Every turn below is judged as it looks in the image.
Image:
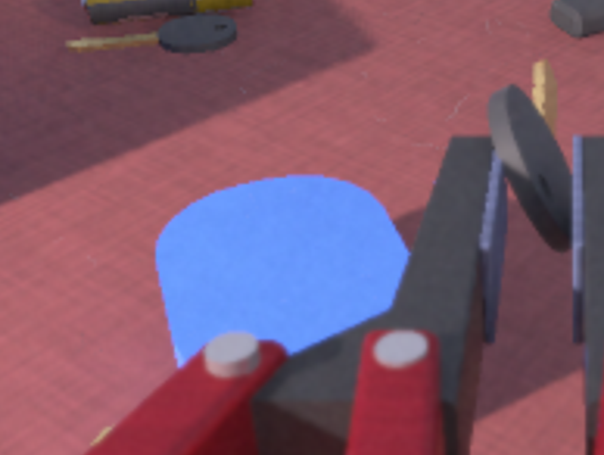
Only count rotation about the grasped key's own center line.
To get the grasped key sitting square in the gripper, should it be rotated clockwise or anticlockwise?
clockwise
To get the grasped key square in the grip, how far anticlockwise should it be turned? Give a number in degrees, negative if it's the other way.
-26.9
